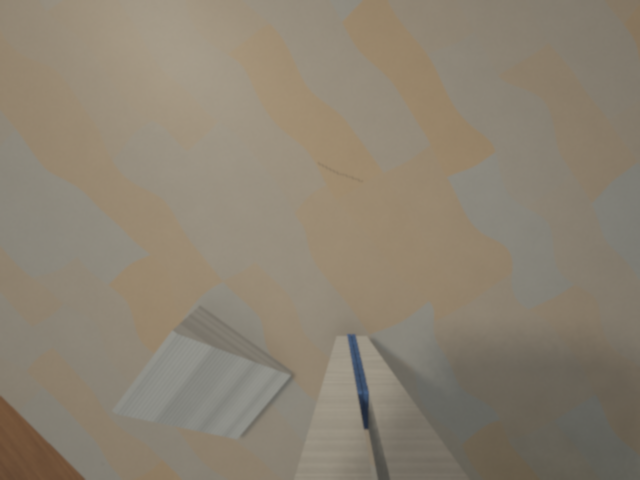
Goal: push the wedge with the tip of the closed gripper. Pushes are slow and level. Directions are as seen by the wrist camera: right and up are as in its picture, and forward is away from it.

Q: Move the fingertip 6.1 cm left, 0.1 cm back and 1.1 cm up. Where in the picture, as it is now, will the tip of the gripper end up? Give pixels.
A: (184, 318)

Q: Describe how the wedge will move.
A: It slides, and turns counterclockwise by about 20° (seen from above).
